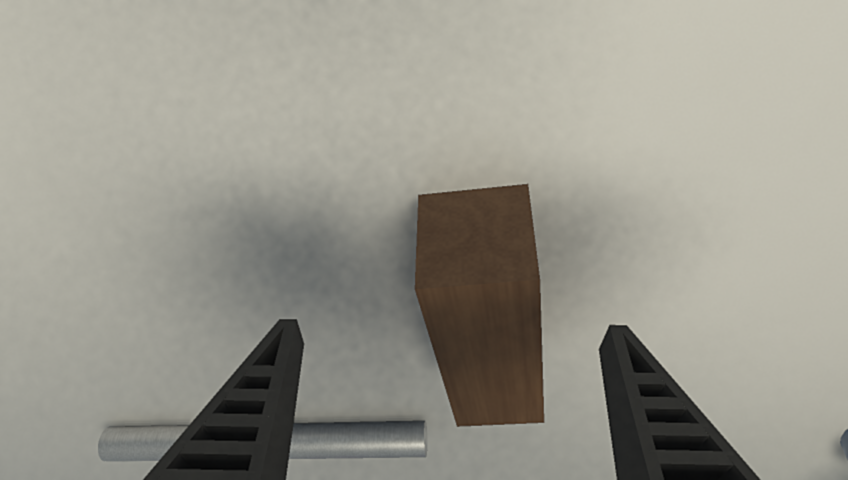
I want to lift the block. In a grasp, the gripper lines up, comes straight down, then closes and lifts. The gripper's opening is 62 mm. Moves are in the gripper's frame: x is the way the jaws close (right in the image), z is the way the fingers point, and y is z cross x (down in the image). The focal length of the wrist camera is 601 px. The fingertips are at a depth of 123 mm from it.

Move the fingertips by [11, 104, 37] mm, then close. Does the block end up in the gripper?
No

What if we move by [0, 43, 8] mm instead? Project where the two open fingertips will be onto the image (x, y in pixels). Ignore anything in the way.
[330, 388] and [562, 392]
